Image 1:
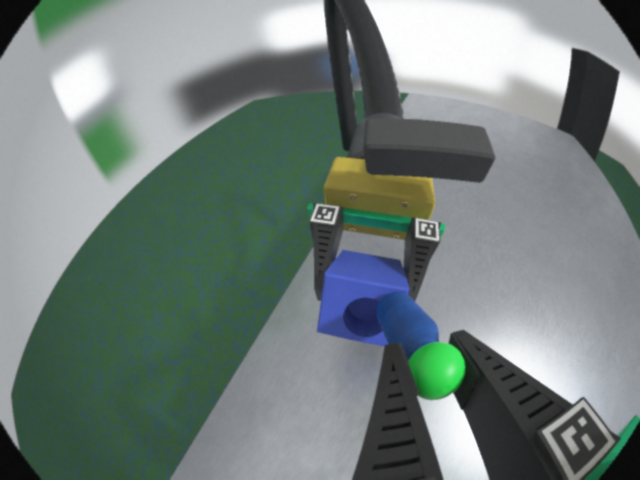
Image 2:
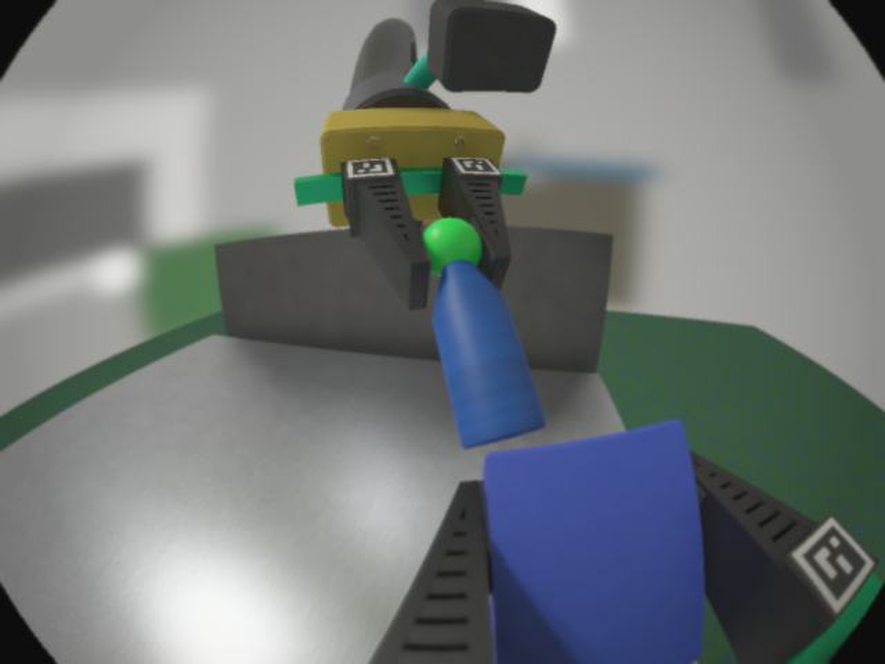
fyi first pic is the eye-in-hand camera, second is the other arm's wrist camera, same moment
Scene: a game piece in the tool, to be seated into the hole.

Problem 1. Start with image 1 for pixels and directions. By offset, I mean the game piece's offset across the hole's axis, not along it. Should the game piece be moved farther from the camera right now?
Yes

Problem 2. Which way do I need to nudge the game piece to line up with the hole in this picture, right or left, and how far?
Left, 15 mm

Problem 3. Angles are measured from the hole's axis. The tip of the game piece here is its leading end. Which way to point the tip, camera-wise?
Toward the camera.

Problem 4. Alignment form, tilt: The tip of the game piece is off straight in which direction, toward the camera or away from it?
The tip is off straight by 6° away from the camera.

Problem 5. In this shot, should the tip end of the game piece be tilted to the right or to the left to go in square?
It should be tilted to the right.

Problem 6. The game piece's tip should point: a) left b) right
b

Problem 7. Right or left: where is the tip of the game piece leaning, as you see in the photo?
left
